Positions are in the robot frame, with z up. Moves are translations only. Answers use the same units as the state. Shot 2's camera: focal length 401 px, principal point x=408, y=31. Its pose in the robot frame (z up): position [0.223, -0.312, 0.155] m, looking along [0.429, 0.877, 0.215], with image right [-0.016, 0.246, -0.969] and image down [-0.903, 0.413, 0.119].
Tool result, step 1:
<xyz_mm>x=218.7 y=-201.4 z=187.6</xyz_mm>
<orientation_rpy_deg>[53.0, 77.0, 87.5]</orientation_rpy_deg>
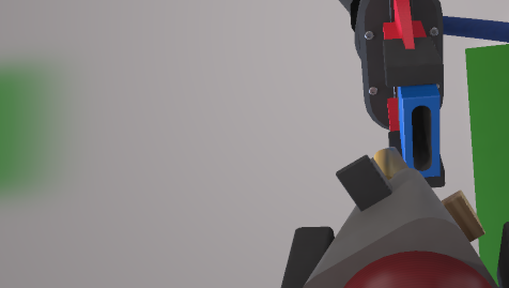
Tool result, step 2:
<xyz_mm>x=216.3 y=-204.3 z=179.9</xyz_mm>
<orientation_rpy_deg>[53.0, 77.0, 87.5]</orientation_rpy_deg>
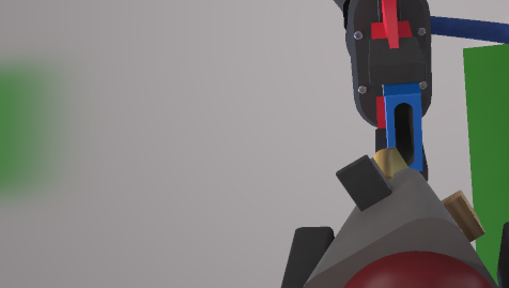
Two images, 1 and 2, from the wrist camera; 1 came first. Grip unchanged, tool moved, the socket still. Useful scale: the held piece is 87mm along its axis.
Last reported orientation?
[53.0, 77.0, 87.5]
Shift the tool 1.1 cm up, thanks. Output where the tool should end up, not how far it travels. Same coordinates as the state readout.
x=216.3 y=-204.3 z=190.9
